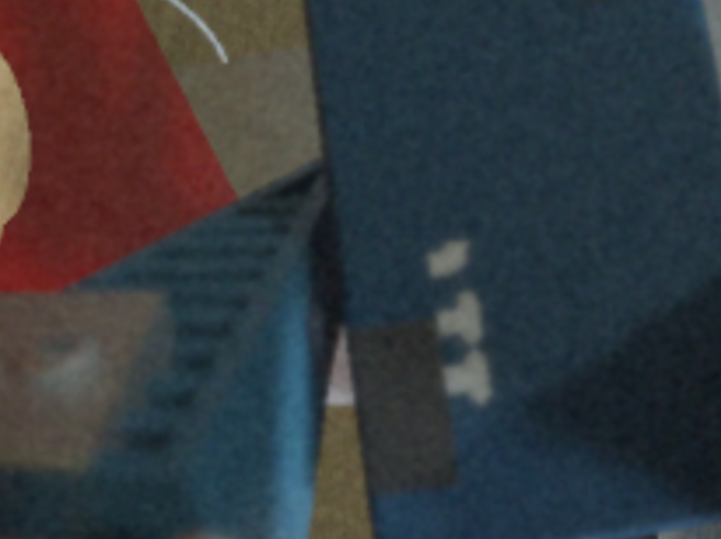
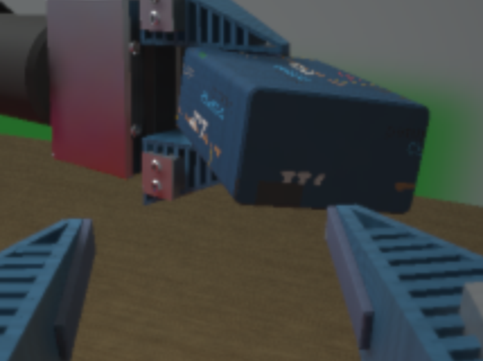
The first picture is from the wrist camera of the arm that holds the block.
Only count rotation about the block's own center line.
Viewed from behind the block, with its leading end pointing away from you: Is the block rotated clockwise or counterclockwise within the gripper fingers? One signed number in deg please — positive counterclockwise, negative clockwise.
7
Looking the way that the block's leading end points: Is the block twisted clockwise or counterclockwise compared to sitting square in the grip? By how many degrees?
counterclockwise, 7°
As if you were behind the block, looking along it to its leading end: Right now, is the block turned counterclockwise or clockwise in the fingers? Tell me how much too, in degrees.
counterclockwise, 7°
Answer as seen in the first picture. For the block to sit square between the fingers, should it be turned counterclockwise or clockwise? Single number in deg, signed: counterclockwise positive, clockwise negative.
-7
